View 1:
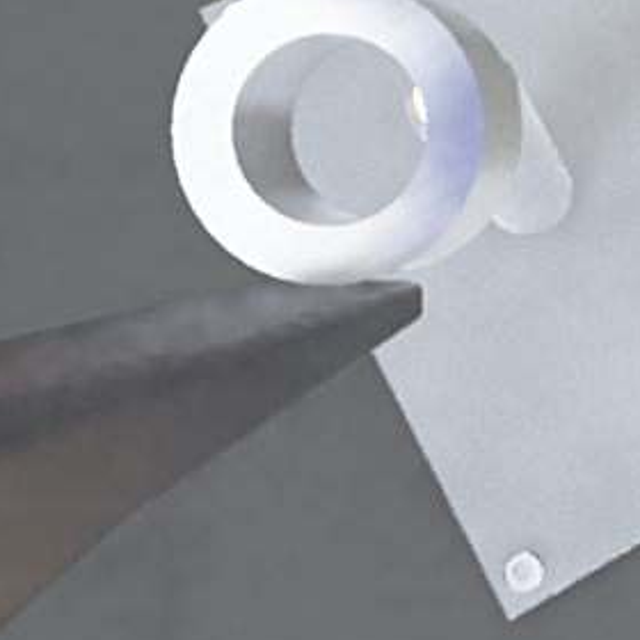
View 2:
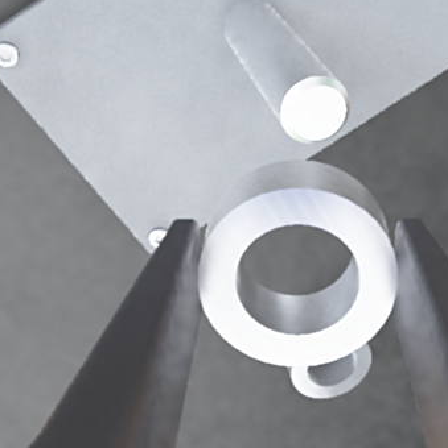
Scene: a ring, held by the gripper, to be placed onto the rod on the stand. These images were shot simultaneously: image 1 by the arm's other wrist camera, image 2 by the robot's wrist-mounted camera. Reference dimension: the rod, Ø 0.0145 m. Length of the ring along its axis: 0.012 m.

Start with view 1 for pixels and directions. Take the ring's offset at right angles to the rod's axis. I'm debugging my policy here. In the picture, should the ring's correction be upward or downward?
Upward

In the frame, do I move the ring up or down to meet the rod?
up

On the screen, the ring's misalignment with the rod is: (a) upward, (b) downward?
(b) downward

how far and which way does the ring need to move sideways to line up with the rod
2 mm left

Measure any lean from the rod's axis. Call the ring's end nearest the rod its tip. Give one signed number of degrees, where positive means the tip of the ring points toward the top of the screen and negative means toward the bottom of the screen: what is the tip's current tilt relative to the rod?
15

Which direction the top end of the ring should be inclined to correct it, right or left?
It should be inclined to the right.

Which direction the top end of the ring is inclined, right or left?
It is inclined to the left.

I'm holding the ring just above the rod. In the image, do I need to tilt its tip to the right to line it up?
No
